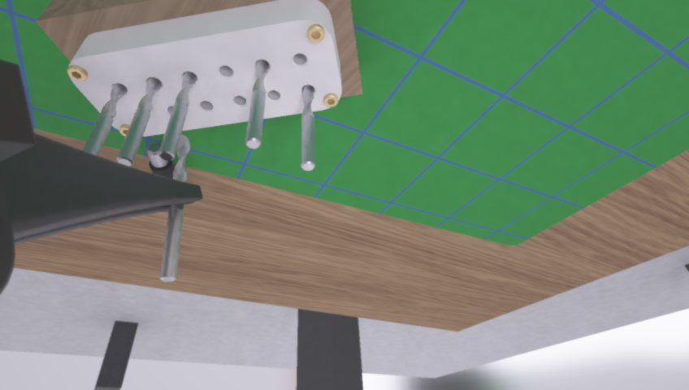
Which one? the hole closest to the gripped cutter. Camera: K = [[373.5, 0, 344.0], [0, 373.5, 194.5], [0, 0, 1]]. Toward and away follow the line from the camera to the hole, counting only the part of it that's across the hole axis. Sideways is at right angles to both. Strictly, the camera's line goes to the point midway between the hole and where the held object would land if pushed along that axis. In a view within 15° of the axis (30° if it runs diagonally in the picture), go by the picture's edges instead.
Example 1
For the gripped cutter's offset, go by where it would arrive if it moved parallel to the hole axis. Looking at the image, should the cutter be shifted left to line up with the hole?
No

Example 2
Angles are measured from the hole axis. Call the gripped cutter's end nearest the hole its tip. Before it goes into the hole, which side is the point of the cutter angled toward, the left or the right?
It's angled toward the left.

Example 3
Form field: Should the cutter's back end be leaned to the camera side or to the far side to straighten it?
The back end should be leaned 9.3° to the camera side.
